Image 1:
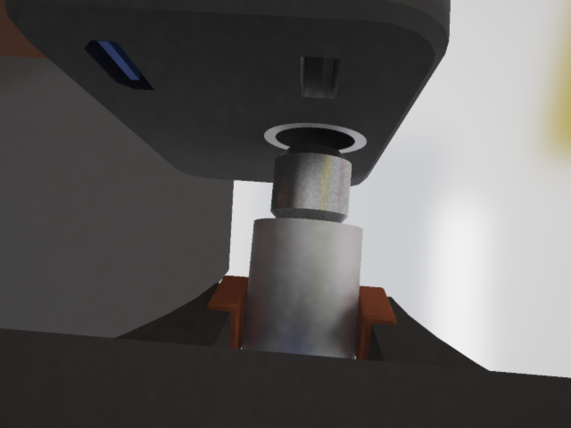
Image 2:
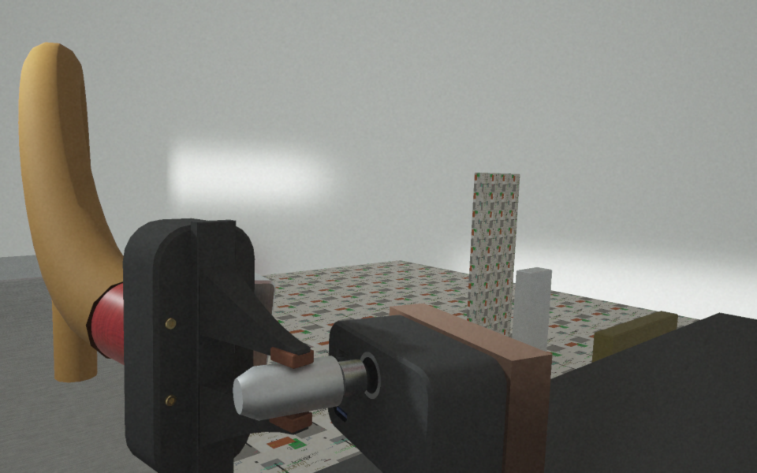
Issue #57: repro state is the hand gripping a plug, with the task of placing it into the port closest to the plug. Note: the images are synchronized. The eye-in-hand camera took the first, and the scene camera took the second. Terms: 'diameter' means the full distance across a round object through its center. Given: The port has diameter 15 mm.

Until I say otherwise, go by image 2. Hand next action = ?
It's lined up and straight, so push it straight in.
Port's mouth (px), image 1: (314, 139)
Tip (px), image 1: (314, 152)
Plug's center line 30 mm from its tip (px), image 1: (301, 314)
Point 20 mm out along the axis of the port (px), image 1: (307, 245)
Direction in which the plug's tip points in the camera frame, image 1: [0.09, -0.99, 0.13]
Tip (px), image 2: (363, 375)
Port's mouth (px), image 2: (369, 375)
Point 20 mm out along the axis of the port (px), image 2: (325, 382)
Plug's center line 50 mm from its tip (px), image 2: (245, 395)
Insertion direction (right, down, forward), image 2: [0.88, -0.02, 0.48]
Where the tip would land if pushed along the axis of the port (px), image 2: (369, 375)
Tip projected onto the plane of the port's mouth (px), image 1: (314, 139)
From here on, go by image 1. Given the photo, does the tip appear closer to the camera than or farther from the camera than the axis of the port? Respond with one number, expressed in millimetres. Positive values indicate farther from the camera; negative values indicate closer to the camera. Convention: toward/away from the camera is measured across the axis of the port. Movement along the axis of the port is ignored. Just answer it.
-0.3
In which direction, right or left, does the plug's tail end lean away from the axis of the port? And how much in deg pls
0°
